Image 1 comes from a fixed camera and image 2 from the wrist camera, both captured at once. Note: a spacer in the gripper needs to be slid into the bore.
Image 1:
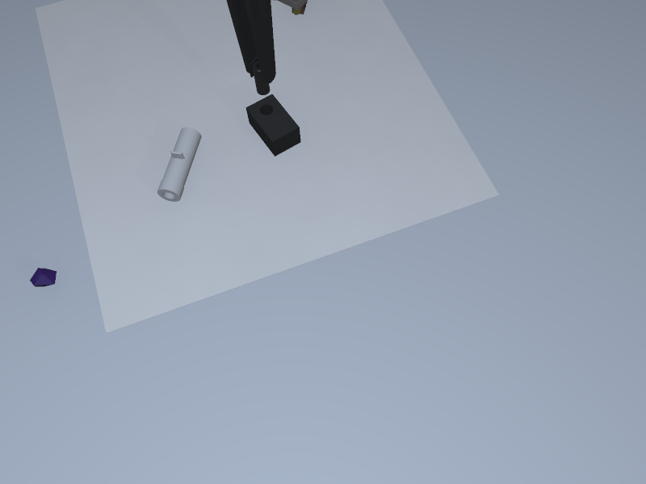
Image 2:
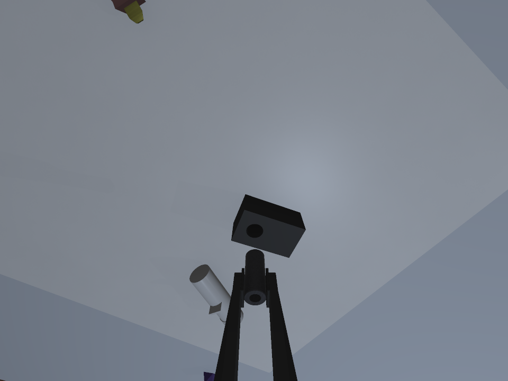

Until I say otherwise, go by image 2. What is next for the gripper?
It's lined up and straight, so guide it straight in.
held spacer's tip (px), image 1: (263, 90)
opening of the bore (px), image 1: (266, 109)
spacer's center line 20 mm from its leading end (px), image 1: (260, 74)
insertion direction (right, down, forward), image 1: [0.02, 0.46, 0.89]
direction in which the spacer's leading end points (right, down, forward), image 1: [0.02, 0.46, 0.89]
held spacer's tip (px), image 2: (254, 256)
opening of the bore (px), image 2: (254, 231)
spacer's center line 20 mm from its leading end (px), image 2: (255, 282)
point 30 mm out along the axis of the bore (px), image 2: (254, 260)
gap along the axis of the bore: 26.5 mm
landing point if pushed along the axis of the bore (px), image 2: (254, 230)
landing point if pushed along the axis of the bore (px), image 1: (266, 109)
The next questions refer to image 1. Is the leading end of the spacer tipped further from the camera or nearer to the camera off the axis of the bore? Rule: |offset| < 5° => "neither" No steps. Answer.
neither
